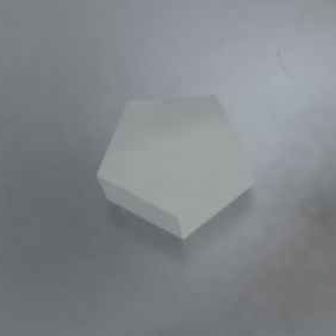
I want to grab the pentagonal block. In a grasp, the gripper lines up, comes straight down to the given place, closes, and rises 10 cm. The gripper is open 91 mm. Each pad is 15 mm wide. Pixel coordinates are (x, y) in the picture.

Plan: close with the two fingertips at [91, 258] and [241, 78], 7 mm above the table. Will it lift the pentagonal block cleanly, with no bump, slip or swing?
Yes
